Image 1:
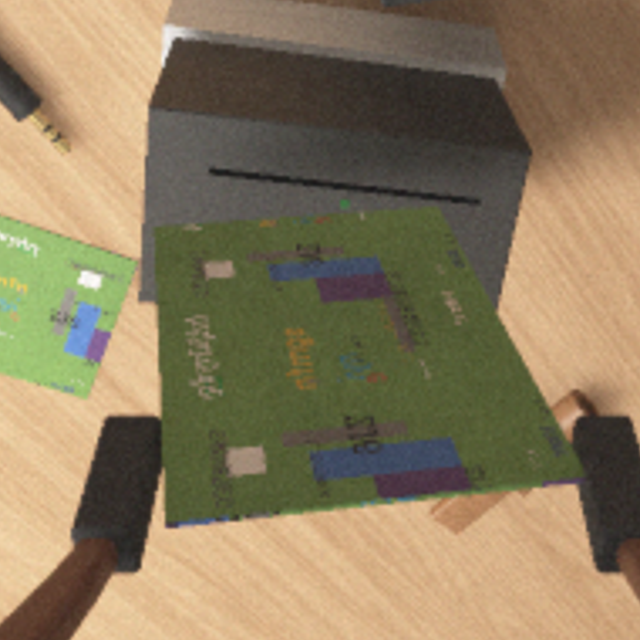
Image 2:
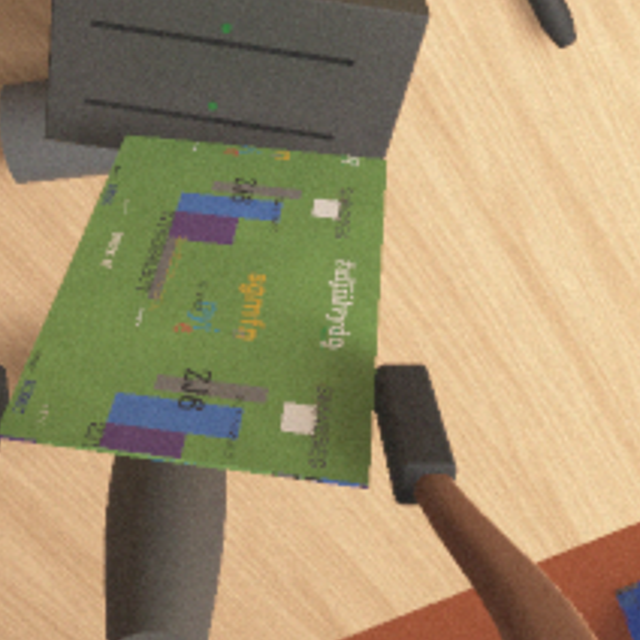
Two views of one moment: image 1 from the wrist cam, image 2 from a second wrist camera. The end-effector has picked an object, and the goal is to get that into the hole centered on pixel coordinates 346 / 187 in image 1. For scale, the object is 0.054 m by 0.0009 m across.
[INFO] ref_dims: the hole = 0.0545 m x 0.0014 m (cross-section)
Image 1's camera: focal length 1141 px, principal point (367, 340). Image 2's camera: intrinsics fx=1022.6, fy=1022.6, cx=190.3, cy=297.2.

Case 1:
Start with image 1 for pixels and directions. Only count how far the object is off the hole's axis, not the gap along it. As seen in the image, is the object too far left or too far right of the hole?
Too far left
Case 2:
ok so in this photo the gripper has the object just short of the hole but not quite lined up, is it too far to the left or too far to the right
too far to the left
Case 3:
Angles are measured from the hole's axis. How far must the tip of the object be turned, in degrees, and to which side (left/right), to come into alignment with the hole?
7 degrees, right
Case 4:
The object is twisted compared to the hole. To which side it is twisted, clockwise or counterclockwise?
Counterclockwise
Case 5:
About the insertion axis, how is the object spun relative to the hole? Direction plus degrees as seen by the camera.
CCW 8°
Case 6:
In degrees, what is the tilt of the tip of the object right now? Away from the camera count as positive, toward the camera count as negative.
-2°
